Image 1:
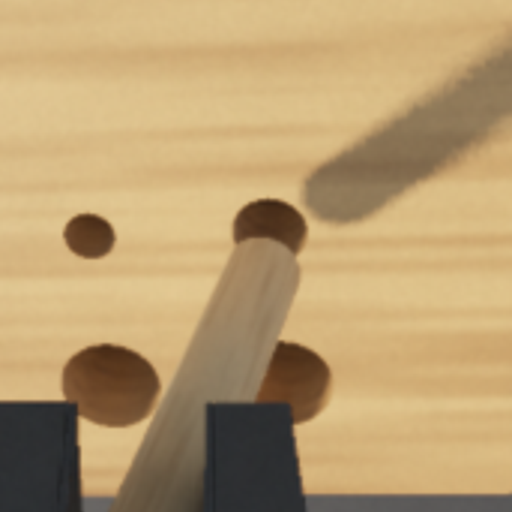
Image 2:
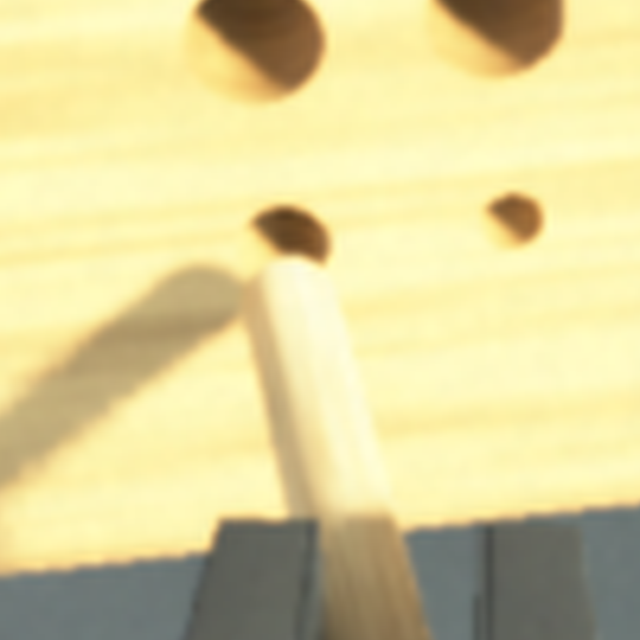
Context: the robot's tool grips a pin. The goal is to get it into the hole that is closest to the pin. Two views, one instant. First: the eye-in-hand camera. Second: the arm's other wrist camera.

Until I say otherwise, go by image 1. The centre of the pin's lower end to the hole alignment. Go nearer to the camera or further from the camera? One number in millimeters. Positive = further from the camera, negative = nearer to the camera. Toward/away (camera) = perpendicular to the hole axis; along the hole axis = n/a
0
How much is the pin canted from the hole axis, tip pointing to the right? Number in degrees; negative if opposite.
7.3
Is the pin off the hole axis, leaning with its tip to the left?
no
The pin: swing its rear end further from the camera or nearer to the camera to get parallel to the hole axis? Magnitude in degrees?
further, 1.7°
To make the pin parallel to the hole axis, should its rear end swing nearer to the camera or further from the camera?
further
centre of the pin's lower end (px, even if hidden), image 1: (264, 270)
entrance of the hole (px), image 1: (269, 232)
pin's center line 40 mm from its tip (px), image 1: (168, 492)
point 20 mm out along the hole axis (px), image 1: (253, 335)
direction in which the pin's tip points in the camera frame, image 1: [0.22, -0.50, 0.84]
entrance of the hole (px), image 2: (284, 246)
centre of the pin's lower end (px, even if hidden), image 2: (286, 296)
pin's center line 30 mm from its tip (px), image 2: (346, 537)
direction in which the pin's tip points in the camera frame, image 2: [-0.21, -0.63, 0.75]
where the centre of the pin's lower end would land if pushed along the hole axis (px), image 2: (284, 245)
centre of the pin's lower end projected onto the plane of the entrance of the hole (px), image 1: (270, 232)
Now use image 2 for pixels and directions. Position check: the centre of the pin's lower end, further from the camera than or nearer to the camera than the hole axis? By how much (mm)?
0 mm
